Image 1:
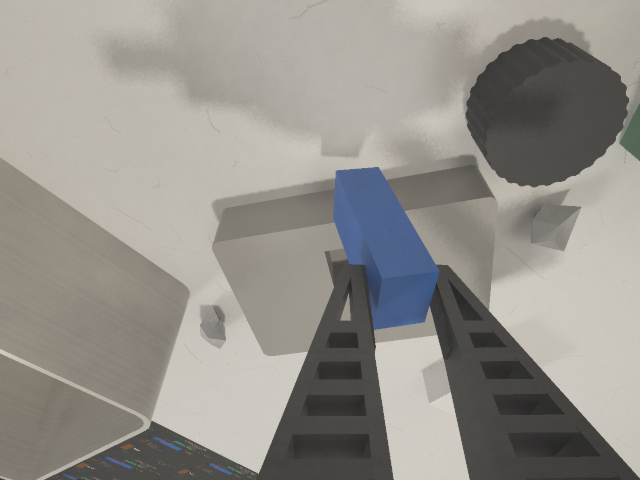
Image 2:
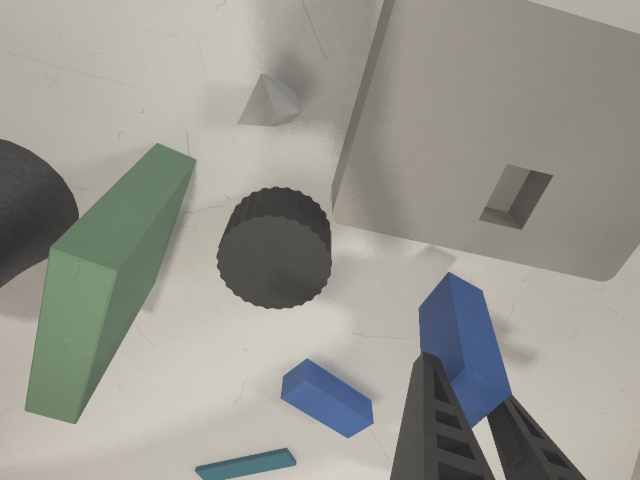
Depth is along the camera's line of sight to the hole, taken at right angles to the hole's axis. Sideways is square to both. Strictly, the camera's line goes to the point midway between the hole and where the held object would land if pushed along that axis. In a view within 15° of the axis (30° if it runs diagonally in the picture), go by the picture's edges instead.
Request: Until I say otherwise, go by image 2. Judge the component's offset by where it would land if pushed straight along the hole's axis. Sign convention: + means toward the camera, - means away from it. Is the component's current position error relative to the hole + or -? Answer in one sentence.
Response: The error is -.
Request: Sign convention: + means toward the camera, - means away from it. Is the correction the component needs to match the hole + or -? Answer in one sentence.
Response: The correction is +.
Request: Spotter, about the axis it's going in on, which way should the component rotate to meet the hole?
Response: Counterclockwise
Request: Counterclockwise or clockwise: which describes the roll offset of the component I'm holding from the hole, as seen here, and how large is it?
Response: Clockwise, 13°.
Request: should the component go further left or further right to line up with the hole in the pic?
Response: further right
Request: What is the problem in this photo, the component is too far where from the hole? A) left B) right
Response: A
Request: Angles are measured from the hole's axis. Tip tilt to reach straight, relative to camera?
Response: 10° toward the camera.
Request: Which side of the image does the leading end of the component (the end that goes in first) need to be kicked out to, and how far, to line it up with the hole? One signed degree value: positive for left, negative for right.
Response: 5°
